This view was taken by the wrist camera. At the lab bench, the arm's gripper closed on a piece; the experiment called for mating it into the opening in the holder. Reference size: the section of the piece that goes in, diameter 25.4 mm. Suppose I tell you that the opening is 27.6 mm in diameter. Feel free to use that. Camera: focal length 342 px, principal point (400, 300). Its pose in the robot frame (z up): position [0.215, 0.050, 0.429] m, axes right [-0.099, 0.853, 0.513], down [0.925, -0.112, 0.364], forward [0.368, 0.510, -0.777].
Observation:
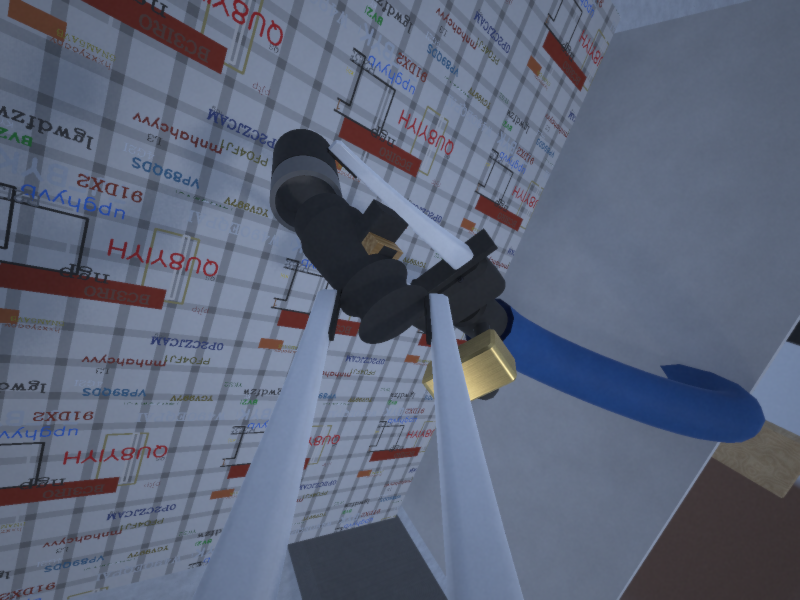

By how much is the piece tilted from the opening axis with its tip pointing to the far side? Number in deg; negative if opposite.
-4
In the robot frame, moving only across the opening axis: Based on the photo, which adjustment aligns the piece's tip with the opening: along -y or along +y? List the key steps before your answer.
Move right ≈ -5.6 mm, along [-0.10, 0.95, 0.30]
Move to the far side ≈ -0.1 mm, along [0.92, 0.20, -0.34]
y: -5.6 × 0.95 + -0.1 × 0.2 = -5.3 mm
=> -y
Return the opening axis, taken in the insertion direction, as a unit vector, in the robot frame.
[-0.38, 0.24, -0.89]
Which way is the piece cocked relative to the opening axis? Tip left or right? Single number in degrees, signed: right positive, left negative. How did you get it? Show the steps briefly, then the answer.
Tip at (321, 218)
50 mm back along its center line: (380, 296)
If it were straight, that would be at (331, 301)
The difference has a component of 50.2 px right
At about 2.93 px/mm, that's 50.2 / 2.93 = 17.1 mm
Its rear end leans asin(17.1 / 50) = 20° that way, so its tip points left
=> -20
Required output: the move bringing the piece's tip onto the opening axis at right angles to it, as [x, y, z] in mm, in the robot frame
[0.4, -5.3, -1.6]
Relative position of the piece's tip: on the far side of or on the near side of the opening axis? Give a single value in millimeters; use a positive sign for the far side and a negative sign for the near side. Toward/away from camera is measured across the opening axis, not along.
+0.1
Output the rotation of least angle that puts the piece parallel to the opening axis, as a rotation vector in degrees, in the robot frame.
[19, 1, -8]
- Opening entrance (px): (307, 204)
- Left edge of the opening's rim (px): (275, 205)
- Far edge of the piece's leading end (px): (323, 240)
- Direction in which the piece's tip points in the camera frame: [-0.53, -0.68, 0.51]
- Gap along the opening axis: 11.6 mm
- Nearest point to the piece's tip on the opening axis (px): (308, 218)
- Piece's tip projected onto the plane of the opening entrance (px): (320, 204)
